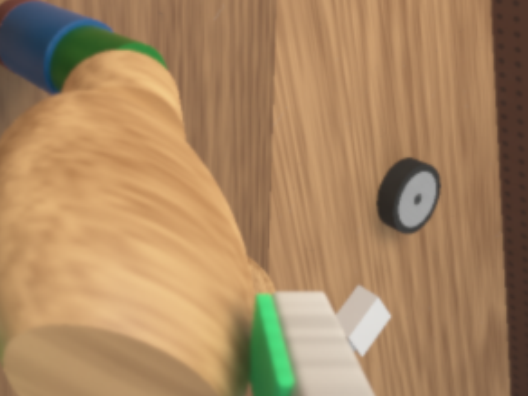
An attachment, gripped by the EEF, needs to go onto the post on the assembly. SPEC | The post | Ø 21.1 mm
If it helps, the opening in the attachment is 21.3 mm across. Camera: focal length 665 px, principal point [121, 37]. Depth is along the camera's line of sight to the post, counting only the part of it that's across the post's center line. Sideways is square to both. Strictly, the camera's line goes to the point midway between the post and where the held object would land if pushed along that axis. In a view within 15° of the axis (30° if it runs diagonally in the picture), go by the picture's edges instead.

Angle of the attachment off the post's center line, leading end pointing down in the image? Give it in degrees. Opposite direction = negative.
-26
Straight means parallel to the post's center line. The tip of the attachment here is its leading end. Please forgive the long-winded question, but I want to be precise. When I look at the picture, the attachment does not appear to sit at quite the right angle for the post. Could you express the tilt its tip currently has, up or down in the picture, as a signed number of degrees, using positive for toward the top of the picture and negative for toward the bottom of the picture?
+26°
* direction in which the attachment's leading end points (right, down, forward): [0.00, -0.41, 0.91]
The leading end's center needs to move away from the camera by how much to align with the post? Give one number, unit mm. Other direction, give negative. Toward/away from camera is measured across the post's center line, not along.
6
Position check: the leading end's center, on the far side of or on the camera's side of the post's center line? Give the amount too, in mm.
camera's side, 6 mm
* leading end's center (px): [120, 103]
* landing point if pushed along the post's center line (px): [104, 94]
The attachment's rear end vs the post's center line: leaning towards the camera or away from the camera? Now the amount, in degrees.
towards, 21°
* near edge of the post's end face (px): [99, 68]
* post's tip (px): [132, 85]
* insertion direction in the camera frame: [-0.52, -0.19, 0.83]
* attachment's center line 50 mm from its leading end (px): [119, 262]
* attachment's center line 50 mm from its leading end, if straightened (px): [278, 186]
